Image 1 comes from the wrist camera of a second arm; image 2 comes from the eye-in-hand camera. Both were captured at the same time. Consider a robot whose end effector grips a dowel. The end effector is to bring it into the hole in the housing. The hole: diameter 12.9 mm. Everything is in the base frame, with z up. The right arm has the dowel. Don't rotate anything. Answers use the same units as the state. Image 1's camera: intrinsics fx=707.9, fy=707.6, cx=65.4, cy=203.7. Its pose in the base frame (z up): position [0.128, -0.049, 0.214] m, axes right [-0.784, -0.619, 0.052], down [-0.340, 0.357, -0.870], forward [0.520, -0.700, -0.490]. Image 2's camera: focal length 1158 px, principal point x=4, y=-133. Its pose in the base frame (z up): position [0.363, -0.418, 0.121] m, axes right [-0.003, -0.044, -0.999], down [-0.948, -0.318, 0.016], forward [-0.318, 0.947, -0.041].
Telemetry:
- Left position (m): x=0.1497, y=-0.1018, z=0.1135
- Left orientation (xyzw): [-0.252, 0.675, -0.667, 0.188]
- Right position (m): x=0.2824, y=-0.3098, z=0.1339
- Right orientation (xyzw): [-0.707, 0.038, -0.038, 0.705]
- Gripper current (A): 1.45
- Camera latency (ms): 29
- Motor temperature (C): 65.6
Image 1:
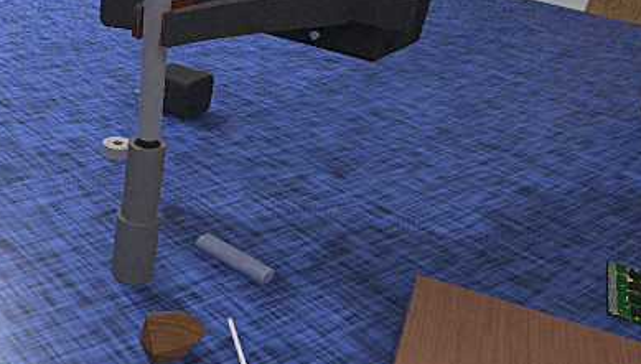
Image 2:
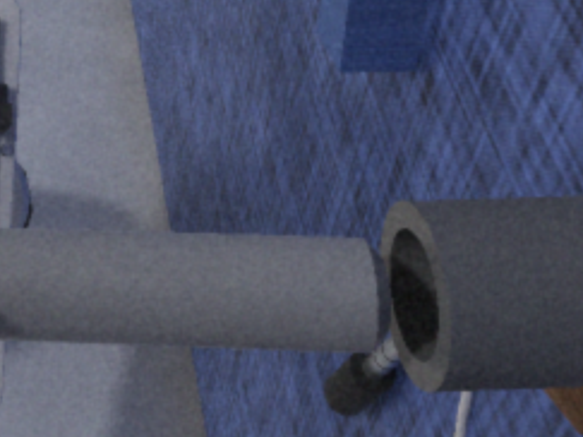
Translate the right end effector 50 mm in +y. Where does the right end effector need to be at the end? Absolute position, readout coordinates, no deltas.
x=0.2824, y=-0.2598, z=0.1339
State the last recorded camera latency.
29 ms
